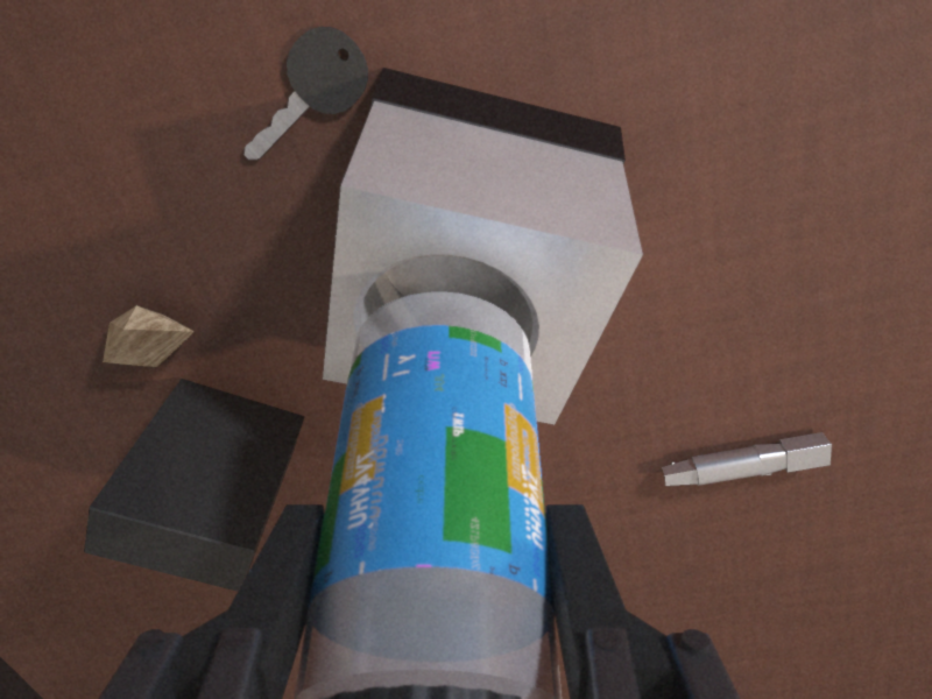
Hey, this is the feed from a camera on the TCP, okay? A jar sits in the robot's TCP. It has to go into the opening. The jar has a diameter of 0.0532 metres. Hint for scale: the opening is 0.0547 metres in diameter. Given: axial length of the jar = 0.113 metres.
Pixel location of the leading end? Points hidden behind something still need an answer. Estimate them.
(442, 353)

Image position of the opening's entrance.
(445, 330)

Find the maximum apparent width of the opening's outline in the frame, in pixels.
173 px

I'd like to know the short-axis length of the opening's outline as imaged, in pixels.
127 px

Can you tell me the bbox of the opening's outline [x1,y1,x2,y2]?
[360, 260, 532, 388]

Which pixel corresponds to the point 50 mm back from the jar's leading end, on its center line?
(436, 497)

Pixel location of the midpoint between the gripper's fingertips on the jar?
(435, 530)

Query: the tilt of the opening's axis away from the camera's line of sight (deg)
43°

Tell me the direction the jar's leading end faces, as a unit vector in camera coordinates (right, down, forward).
[0.00, -0.73, 0.69]

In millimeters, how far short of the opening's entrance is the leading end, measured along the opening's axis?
10.3 mm

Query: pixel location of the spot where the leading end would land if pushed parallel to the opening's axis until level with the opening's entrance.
(445, 330)

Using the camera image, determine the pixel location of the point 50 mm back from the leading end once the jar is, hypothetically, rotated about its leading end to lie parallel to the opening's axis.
(423, 494)

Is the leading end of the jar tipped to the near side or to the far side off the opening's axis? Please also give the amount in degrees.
Near side, 1°

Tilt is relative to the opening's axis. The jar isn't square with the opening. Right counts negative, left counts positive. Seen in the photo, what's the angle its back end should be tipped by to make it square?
4°

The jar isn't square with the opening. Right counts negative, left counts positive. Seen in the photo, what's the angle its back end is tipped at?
-4°

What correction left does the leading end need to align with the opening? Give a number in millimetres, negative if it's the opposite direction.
-0.3

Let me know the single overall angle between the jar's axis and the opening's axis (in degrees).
4°
